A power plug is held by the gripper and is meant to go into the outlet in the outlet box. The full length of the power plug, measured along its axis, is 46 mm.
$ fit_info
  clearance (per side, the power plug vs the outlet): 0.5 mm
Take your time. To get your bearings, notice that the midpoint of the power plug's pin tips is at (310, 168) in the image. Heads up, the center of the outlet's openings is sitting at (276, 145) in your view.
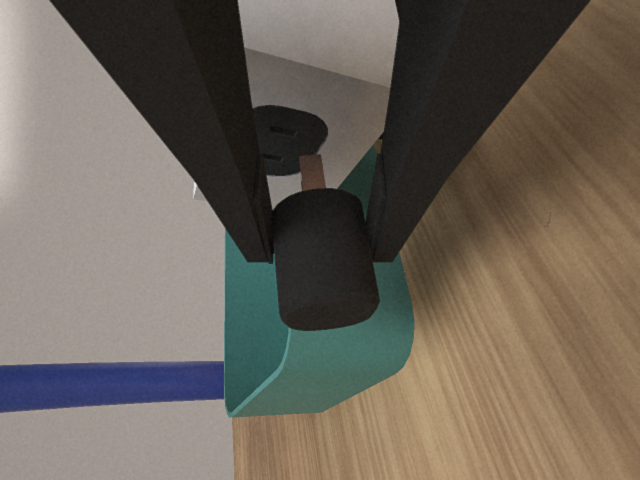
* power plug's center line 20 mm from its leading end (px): (318, 227)
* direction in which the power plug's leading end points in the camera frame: [-0.12, -0.90, 0.42]
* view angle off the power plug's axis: 55°
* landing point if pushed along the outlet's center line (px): (309, 155)
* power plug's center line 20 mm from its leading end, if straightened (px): (314, 228)
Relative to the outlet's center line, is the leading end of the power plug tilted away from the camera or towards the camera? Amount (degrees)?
1° away
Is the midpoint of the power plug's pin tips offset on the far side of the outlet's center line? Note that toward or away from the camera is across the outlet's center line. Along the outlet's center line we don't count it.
yes
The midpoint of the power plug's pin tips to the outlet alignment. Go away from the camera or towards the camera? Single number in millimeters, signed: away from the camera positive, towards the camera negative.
-5.6
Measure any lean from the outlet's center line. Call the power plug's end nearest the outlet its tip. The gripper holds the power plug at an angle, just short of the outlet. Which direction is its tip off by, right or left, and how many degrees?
Left, 3 degrees
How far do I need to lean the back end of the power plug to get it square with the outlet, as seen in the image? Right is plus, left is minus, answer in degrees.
-3°
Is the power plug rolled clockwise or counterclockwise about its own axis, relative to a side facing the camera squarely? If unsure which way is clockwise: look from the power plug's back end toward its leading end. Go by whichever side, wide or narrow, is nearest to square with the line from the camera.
clockwise
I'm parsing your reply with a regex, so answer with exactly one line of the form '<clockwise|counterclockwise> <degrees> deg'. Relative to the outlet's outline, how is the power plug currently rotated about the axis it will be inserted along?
counterclockwise 22 deg
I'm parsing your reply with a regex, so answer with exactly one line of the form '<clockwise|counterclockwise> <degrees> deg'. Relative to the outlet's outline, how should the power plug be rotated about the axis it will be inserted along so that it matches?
clockwise 22 deg
